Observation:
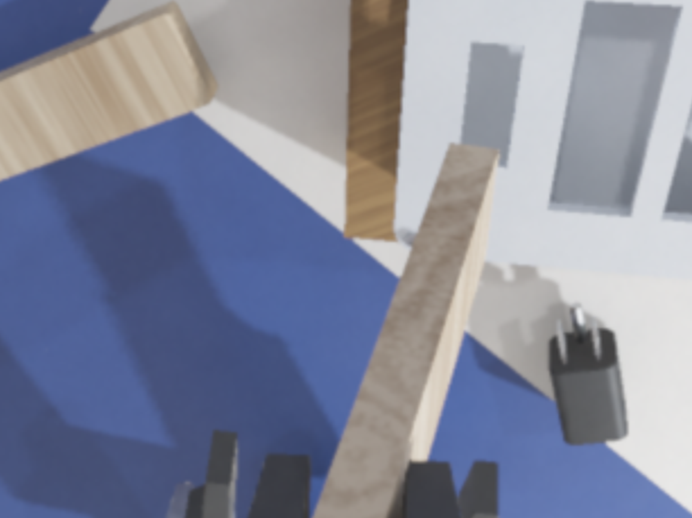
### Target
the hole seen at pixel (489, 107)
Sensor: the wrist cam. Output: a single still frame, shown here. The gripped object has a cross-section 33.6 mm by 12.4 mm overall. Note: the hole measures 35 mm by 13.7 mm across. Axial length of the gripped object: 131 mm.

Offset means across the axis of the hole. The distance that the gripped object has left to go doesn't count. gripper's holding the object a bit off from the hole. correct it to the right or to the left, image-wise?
to the right
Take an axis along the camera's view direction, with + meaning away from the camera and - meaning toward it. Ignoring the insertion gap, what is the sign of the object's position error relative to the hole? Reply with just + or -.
+
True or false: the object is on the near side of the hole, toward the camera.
False
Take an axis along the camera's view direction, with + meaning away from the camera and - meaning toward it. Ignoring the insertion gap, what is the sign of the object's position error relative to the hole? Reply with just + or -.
+
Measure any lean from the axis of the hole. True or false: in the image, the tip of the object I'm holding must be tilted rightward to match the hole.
False
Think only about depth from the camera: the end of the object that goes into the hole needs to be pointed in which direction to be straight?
Away from the camera
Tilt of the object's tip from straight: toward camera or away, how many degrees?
Toward, 6°
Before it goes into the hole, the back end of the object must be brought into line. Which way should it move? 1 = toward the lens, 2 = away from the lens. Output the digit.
1
